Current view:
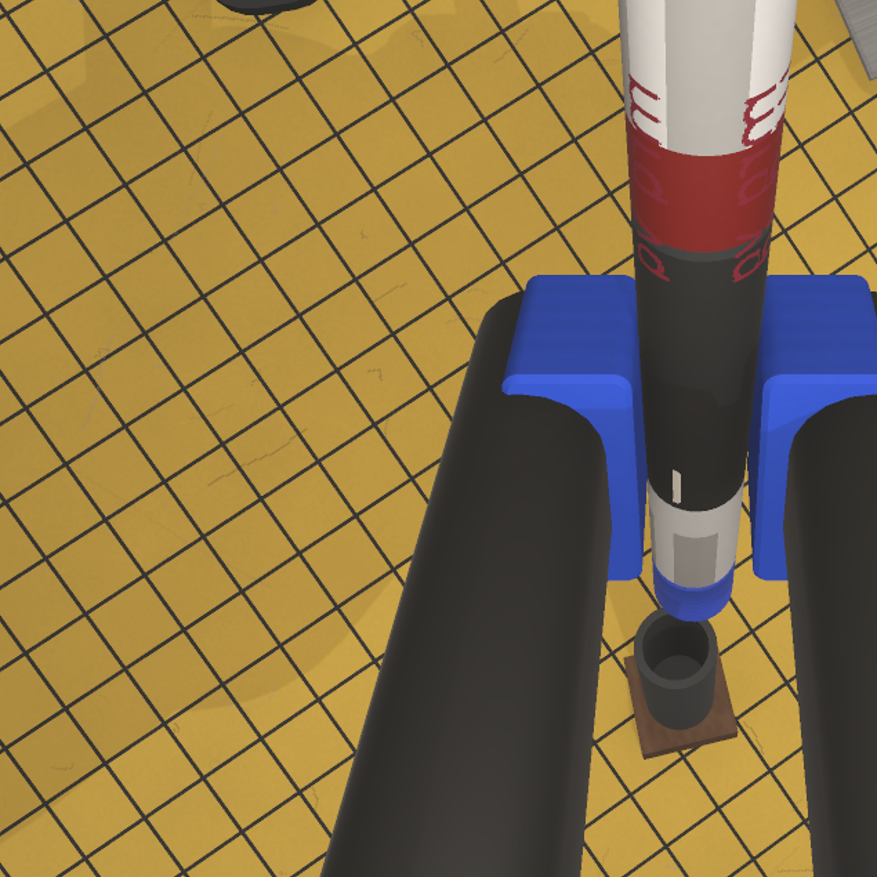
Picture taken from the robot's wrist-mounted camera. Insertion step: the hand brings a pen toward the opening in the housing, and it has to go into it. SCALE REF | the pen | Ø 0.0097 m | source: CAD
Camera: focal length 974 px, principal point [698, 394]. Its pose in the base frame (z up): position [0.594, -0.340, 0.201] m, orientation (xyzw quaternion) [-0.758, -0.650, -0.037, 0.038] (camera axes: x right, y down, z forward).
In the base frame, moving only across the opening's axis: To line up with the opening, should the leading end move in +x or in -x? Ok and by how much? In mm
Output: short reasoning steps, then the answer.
Move right ≈ -3.1 mm, along [0.15, 0.98, 0.11]
Move down in the image ≈ -2.7 mm, along [0.87, -0.18, 0.46]
x: -3.1 × 0.15 + -2.7 × 0.87 = -2.8 mm
=> 2.8 mm -x
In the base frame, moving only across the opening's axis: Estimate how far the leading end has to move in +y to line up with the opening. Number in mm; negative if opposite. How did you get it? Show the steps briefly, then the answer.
Move right ≈ -3.1 mm, along [0.15, 0.98, 0.11]
Move down in the image ≈ -2.7 mm, along [0.87, -0.18, 0.46]
y: -3.1 × 0.98 + -2.7 × -0.18 = -2.6 mm
=> -2.6
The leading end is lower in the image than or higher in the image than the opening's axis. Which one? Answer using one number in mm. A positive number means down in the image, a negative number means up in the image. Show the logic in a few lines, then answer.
Leading end at [693, 587], opening at [675, 646]
Gap along the axis ≈ 41.0 mm
Pushed straight in, it lands at [694, 662]
Its miss has a component of 16.6 px down in the image
Scale that way ≈ 6.21 px/mm
Offset = 16.6 / 6.21 = 2.7 mm
=> +2.7
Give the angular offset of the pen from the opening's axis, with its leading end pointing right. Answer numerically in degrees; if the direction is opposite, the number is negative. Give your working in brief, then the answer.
Leading end at [693, 587]
50 mm back along its center line: [698, 347]
If it were straight, that would be at [689, 398]
The difference has a component of 9.0 px right
At about 12.44 px/mm, that's 9.0 / 12.44 = 0.7 mm
Its back end leans asin(0.7 / 50) = 1° that way, so its leading end points left
=> -1
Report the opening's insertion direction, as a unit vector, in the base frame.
[0.47, 0.02, -0.88]
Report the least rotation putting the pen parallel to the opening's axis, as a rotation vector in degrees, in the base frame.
[2, 5, 1]
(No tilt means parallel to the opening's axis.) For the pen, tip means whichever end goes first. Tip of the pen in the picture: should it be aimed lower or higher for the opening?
higher
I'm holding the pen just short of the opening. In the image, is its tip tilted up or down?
Down
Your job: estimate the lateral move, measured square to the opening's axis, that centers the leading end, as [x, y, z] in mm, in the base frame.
[-2.8, -2.5, -1.6]
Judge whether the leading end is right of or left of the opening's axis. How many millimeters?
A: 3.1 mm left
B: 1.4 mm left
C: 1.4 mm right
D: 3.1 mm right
D
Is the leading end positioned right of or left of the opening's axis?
Right
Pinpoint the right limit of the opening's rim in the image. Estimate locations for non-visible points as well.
[709, 646]
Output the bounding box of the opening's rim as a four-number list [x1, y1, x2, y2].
[642, 613, 708, 680]
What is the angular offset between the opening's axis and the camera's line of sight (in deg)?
14
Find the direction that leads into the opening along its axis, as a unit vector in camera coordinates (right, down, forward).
[0.00, 0.47, 0.88]
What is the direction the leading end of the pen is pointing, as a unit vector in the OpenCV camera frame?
[-0.01, 0.56, 0.83]
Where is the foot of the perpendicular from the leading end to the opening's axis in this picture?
[668, 566]
